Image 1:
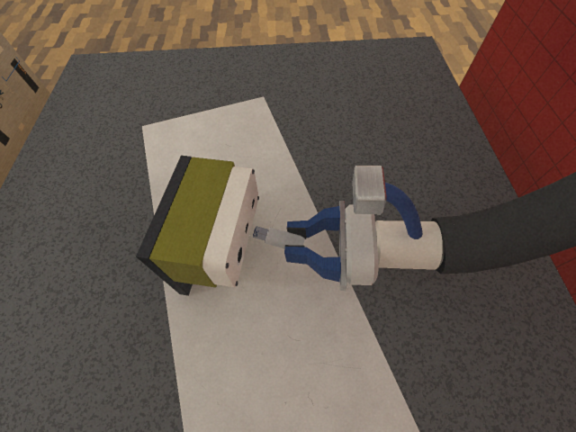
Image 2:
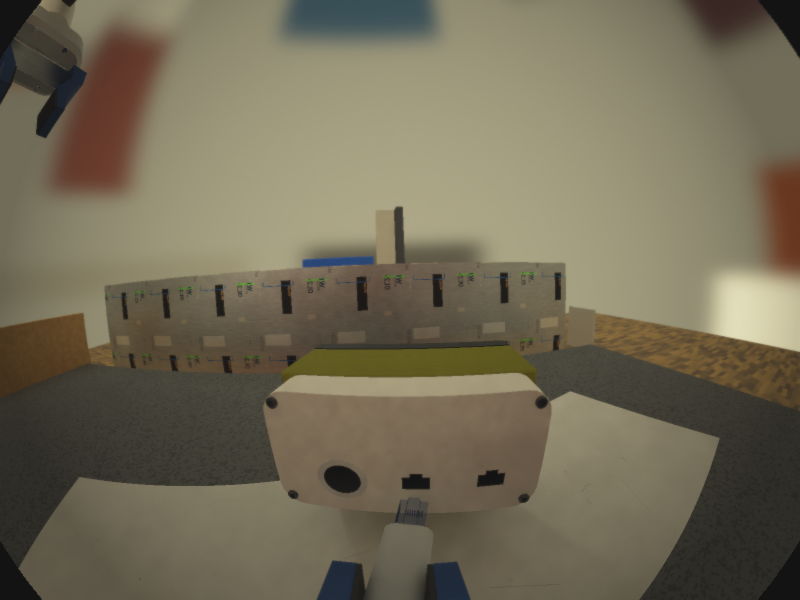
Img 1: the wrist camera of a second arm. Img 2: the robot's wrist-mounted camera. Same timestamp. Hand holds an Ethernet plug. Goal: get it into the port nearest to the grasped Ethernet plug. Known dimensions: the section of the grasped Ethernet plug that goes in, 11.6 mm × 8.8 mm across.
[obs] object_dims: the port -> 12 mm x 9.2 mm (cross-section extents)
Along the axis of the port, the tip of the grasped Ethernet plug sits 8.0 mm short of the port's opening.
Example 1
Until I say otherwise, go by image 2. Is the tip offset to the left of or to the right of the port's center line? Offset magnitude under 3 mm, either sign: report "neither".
neither
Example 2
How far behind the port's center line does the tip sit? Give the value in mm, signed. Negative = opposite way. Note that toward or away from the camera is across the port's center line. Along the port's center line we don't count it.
5.8
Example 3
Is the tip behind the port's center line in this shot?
Yes
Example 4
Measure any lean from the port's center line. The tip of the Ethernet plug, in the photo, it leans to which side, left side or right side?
right
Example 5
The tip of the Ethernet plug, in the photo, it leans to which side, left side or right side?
right
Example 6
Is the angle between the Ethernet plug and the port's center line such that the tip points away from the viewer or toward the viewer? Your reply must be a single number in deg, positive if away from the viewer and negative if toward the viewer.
-6.3
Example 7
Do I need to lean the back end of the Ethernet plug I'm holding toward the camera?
Yes.
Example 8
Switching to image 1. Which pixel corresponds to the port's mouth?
(246, 228)
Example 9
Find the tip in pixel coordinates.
(254, 231)
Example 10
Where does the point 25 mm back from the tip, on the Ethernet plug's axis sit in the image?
(276, 237)
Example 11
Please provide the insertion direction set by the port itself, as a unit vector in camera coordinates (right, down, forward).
[-0.99, -0.13, 0.10]
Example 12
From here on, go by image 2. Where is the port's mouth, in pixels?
(416, 483)
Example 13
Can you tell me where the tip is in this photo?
(414, 504)
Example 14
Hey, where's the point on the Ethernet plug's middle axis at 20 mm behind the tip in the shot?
(406, 542)
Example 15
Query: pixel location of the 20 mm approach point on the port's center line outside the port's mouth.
(414, 516)
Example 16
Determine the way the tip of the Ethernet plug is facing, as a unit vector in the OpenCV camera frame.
[0.17, -0.19, 0.97]
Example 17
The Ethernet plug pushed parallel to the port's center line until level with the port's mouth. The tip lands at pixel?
(415, 492)
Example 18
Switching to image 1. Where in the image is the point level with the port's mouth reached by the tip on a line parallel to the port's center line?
(247, 230)
